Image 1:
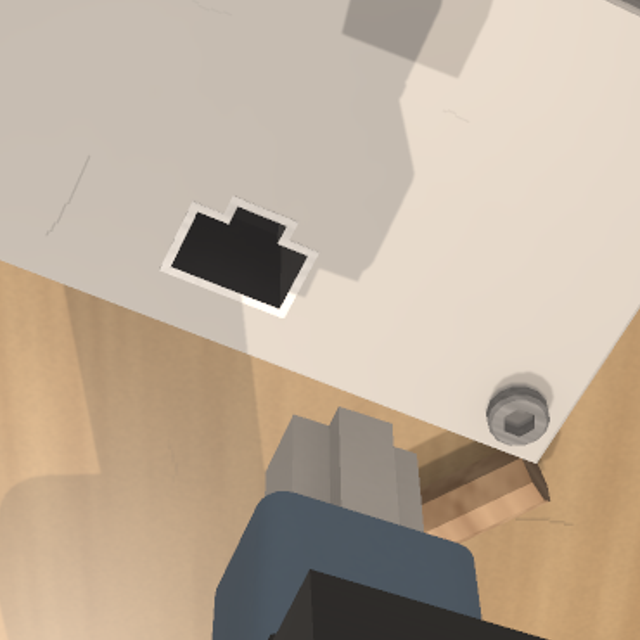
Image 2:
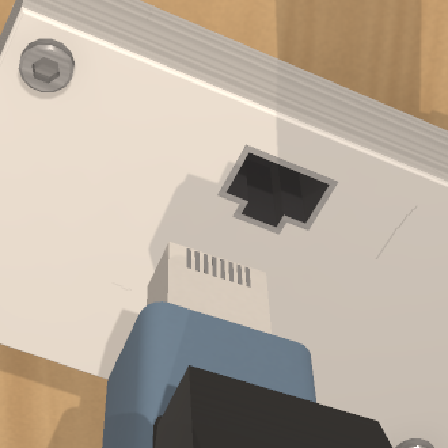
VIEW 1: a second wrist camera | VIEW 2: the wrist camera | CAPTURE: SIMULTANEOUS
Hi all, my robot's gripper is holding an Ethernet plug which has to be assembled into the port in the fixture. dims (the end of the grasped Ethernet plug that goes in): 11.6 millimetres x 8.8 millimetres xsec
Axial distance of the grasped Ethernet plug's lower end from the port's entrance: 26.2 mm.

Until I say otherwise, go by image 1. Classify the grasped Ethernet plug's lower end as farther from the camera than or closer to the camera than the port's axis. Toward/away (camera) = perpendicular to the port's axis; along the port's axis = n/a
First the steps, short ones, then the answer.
Image 1: leading end at (341, 460), port at (239, 261)
Image 2: leading end at (206, 278), port at (277, 188)
Let g be the gap along the axis, d the offset away from image 1's camera, and s the offset to the right in image 1
s ≈ 9.9 mm
In image 1 it looks 16.8 mm out along the axis: 0.5 g + 0.86 d - 0.05 s = 16.8
In image 2 it looks 9.1 mm out along the axis: 0.55 g - 0.83 d - 0.13 s = 9.1
Solving: g = 26.2 mm, d = 4.9 mm
Answer: Farther
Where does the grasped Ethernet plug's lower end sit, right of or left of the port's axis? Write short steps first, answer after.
Leading end at (341, 460), port at (239, 261)
Gap along the axis ≈ 26.2 mm
Pushed straight in, it lands at (336, 304)
Its miss has a component of 98.5 px right
Scale that way ≈ 9.97 px/mm
Offset = 98.5 / 9.97 = 9.9 mm
Answer: Right
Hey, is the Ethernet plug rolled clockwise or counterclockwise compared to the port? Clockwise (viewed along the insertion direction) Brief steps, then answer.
Across its leading end, its midline runs from (279, 441) to (401, 479)
Matched to the port, that would run from (280, 438) to (400, 482)
So it's rolled about 3° counterclockwise
Answer: Counterclockwise
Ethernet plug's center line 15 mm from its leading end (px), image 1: (344, 574)
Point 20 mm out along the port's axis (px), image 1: (231, 373)
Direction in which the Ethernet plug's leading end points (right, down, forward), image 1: [-0.05, -0.52, 0.85]
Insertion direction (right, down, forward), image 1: [-0.05, -0.52, 0.85]
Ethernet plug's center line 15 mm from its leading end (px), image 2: (208, 367)
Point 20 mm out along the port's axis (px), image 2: (288, 280)
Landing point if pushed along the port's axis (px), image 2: (203, 155)
